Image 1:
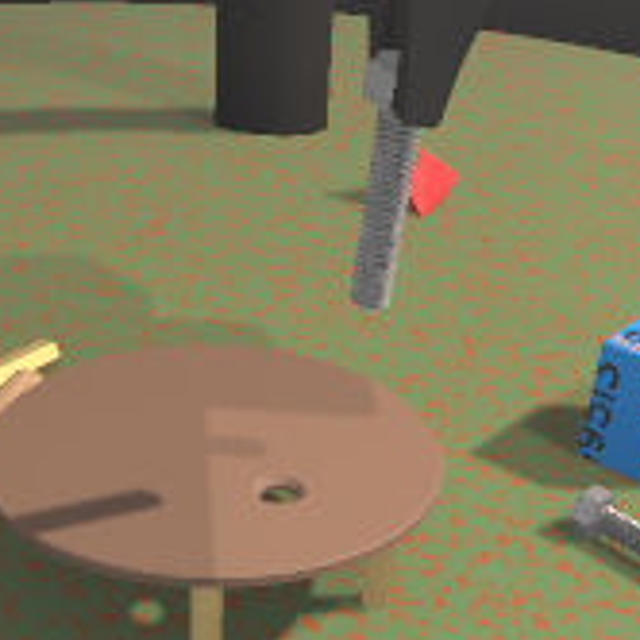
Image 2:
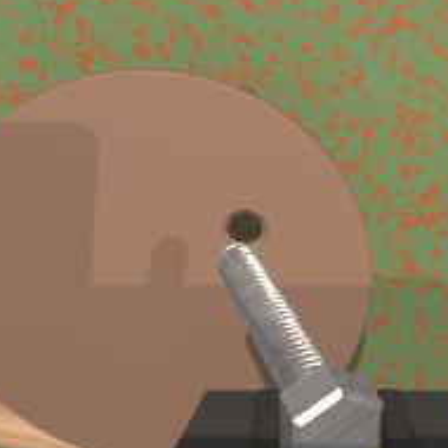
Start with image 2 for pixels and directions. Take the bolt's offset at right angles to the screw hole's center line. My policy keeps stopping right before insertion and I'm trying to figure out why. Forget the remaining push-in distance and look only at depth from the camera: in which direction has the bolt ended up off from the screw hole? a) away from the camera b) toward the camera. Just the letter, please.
b
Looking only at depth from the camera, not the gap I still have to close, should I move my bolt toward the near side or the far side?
Toward the far side.
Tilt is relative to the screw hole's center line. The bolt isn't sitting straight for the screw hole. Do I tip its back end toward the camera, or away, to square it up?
Away
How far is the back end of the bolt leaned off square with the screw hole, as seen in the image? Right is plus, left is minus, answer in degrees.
17°
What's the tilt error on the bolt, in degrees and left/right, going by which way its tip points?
17° left
